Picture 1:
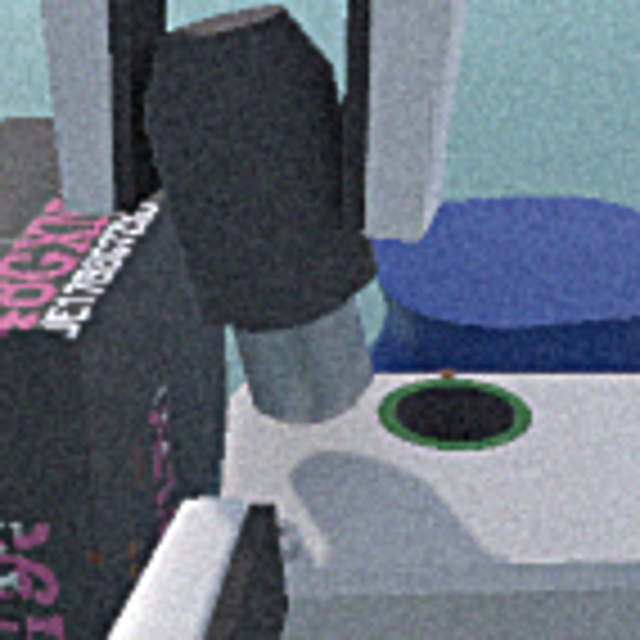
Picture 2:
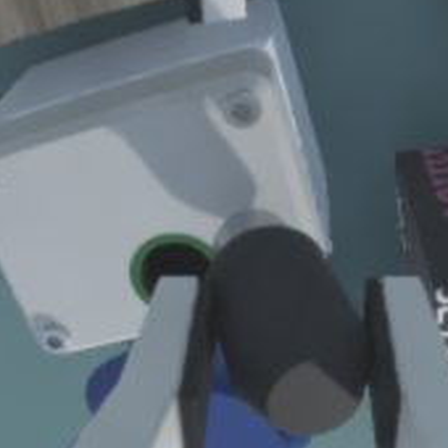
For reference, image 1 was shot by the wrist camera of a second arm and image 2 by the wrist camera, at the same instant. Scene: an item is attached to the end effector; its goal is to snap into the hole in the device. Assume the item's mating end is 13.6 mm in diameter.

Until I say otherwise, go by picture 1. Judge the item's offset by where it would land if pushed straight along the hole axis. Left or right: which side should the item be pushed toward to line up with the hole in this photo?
right

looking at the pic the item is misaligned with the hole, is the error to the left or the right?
to the left

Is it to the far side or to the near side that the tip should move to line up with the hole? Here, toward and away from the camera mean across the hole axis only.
far side

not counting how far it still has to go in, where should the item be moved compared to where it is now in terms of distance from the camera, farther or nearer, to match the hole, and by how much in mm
farther, 7 mm

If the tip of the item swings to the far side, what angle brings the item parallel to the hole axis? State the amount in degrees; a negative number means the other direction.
3

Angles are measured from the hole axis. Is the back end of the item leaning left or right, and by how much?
Left, 14°

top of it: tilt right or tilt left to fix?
right
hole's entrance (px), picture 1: (455, 413)
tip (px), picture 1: (317, 405)
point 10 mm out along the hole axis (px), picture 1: (458, 334)
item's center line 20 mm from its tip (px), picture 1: (274, 235)
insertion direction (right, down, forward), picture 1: [-0.08, 0.85, 0.53]
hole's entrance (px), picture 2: (177, 275)
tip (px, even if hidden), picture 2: (249, 239)
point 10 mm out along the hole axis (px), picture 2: (170, 306)
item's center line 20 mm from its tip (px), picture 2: (275, 301)
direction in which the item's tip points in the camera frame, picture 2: [-0.24, -0.53, 0.82]
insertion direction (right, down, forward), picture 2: [0.00, -0.54, 0.84]
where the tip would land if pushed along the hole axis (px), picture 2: (250, 226)
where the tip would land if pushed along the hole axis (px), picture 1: (317, 441)
